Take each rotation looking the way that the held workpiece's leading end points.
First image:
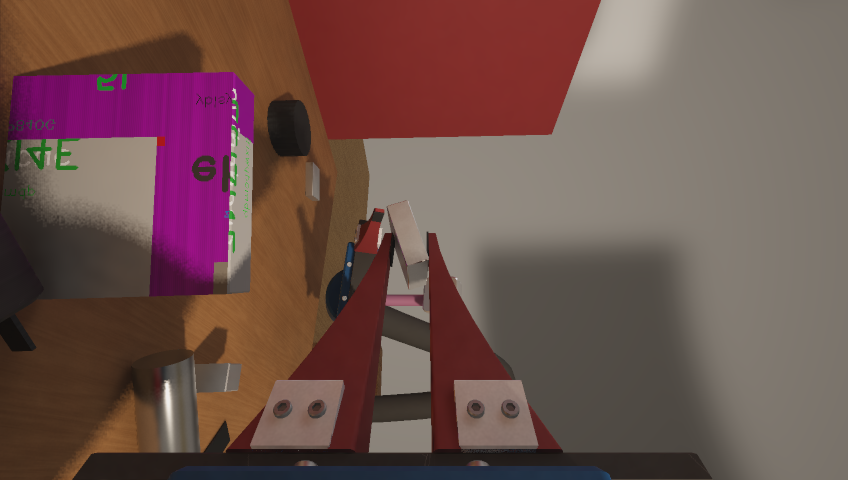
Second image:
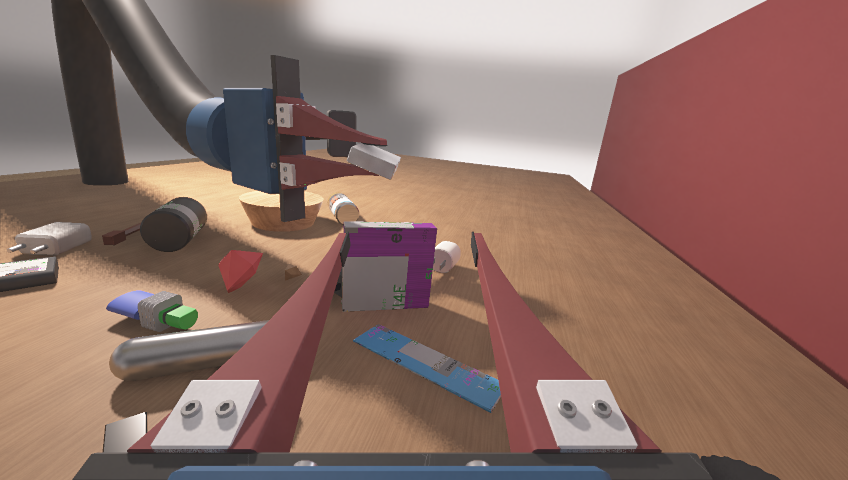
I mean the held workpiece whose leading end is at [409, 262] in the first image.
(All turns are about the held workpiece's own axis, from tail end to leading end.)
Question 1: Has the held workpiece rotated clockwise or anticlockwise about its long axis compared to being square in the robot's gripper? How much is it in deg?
Anticlockwise, 19°

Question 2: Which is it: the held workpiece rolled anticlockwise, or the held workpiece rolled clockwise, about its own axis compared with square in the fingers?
Anticlockwise

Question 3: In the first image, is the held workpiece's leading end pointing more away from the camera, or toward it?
Away
